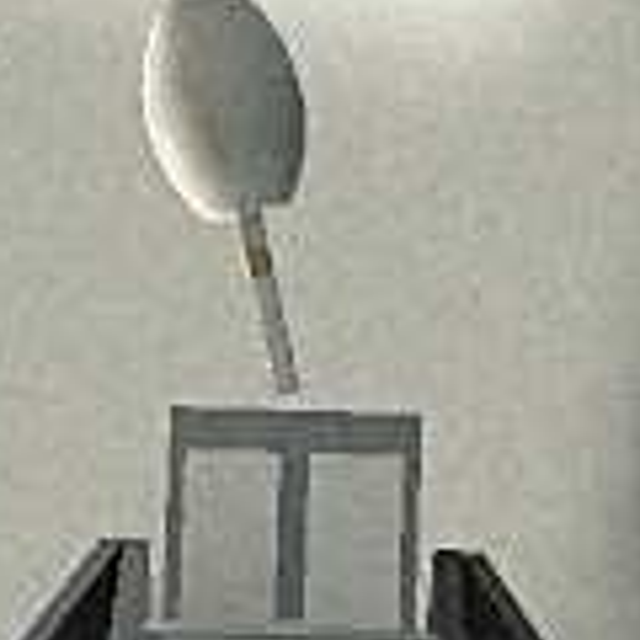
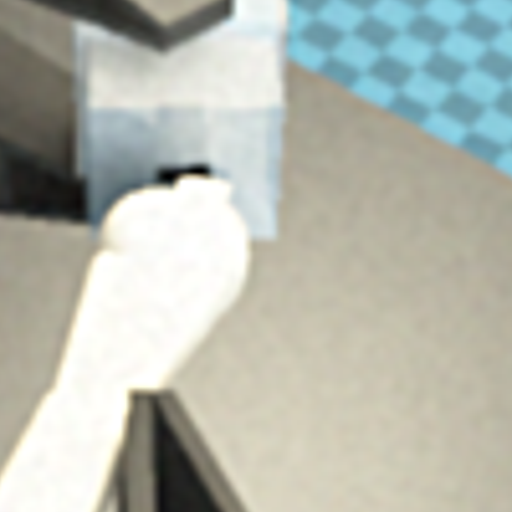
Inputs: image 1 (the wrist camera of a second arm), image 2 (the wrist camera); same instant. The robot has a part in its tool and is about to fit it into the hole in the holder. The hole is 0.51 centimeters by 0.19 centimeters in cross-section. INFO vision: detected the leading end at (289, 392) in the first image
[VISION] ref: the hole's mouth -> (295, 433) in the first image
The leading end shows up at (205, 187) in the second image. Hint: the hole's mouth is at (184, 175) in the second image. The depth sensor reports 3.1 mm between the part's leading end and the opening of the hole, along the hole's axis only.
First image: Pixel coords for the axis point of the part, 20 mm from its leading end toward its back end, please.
(223, 99)

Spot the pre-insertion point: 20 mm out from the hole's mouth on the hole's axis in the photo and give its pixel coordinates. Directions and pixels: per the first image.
(305, 140)

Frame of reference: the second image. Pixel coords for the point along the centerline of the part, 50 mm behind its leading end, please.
(99, 403)

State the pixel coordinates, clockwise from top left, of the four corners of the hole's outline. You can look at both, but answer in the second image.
(158, 167), (210, 166), (209, 183), (158, 183)

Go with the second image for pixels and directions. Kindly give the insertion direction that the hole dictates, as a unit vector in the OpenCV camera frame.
[0.04, -0.63, 0.78]

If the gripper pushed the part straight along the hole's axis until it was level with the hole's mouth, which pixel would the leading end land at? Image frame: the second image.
(204, 170)

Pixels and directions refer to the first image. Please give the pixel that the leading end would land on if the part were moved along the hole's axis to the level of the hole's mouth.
(287, 437)

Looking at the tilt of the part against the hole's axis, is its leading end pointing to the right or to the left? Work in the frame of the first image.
right

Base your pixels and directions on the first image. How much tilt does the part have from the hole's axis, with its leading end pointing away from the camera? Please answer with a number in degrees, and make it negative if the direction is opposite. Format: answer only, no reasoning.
12

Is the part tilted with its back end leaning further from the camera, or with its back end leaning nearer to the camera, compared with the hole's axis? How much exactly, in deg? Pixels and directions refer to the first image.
nearer, 12 degrees

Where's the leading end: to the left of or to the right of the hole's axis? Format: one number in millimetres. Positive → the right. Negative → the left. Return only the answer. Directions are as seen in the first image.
-1

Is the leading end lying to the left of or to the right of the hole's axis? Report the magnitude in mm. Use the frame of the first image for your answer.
left, 1 mm

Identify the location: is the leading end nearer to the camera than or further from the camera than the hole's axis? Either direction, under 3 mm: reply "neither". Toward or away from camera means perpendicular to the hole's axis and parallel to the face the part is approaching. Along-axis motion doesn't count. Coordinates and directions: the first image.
neither

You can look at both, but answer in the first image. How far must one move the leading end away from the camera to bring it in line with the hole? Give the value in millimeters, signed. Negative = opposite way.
-2

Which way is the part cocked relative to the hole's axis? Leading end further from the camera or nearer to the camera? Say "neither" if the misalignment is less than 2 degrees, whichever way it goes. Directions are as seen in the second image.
further

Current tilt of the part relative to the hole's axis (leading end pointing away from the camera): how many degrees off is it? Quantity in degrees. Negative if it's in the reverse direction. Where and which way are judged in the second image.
16
